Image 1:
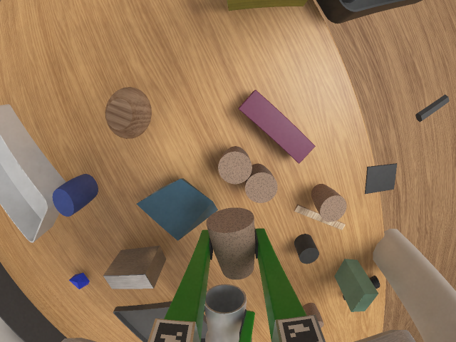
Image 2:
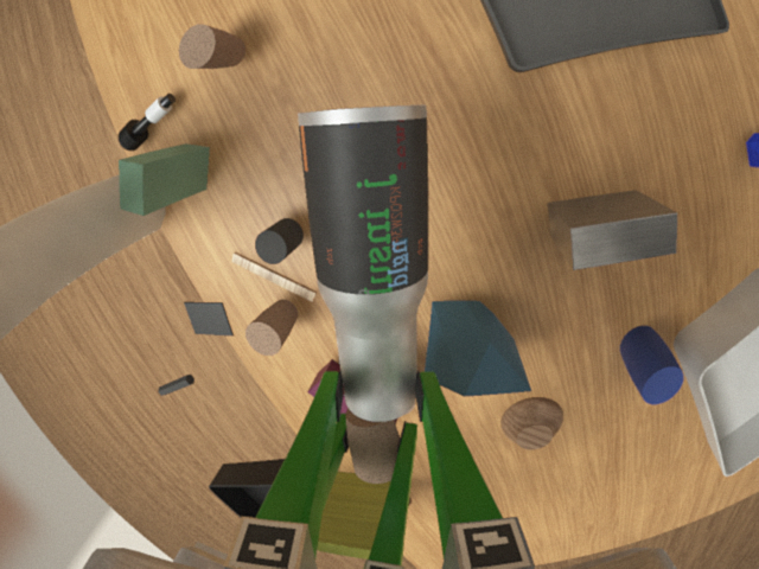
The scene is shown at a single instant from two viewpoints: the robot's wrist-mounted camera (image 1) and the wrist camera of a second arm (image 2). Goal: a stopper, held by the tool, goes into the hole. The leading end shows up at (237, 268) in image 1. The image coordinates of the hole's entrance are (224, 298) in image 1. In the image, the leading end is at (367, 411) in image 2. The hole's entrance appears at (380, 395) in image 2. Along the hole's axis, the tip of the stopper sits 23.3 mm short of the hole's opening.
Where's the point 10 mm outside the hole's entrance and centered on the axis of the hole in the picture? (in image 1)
(224, 289)
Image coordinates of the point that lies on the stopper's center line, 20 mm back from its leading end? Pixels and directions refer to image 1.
(234, 248)
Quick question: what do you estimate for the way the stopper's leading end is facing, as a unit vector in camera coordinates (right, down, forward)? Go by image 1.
[0.14, 0.94, 0.31]
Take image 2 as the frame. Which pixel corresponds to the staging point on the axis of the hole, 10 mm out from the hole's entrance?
(381, 410)
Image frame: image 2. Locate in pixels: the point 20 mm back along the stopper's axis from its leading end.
(373, 436)
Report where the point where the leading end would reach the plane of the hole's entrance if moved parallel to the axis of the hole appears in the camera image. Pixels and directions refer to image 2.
(364, 380)
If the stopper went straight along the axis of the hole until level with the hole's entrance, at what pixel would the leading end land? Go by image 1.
(238, 289)
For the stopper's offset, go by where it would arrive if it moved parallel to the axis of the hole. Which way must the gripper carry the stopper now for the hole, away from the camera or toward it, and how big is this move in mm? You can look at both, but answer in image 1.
Toward the camera, 9.1 mm.
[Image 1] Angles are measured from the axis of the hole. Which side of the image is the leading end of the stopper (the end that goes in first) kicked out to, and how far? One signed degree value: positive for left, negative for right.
-6°
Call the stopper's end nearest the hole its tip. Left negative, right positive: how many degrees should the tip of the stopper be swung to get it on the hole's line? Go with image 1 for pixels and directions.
-6°
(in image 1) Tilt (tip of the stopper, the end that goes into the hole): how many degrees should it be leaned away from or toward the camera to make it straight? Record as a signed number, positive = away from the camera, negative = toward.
-3°
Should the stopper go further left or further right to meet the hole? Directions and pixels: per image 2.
right
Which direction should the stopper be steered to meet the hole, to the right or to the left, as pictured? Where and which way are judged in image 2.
It should be steered to the right.
